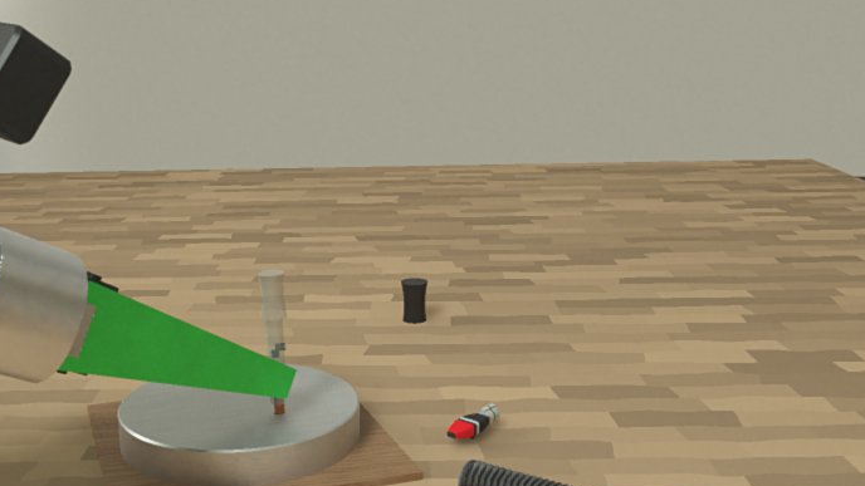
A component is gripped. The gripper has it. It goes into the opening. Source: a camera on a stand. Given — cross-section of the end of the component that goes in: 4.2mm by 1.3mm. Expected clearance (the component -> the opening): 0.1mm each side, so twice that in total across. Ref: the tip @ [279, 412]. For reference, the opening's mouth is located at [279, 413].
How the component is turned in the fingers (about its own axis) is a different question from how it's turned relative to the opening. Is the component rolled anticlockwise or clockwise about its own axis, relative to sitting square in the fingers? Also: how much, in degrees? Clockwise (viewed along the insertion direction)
Can't tell exactly from this view: probably between 57° clockwise and 2° anticlockwise. I'd look again from closer, or from another side.
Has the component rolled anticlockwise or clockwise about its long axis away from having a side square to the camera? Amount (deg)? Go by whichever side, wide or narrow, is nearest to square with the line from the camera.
Unclear from this view: somewhere between 3° clockwise and 55° anticlockwise. I'd look again from closer, or from another side.
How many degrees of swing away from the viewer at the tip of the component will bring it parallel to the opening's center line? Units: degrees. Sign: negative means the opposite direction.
-2
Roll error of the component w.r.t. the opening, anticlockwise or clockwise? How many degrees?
Hard to tell from this view: somewhere between 20° clockwise and 38° anticlockwise. I'd look again from closer, or from another side.
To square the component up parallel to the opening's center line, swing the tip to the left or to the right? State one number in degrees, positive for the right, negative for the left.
-1
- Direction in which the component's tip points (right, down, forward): [0.04, 0.95, 0.29]
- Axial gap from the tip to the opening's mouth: 0 mm
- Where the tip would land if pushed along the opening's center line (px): [279, 413]
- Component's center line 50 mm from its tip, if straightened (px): [275, 299]
